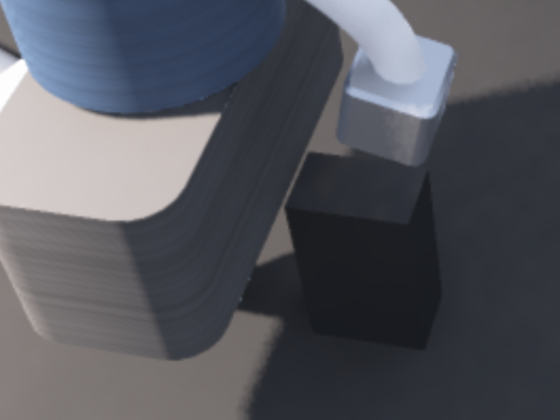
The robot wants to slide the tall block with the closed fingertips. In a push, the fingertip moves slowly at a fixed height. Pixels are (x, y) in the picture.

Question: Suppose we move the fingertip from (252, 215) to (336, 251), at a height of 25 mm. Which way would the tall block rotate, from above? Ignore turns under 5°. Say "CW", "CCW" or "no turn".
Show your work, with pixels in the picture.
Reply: In the picture, it goes mostly right.
The center of mass is at (368, 253). Projected to the push's height, it's at (369, 265).
The push's line passes through the center of mass.
Pushing right, through the center of mass, slides it with almost no turn.
Answer: no turn
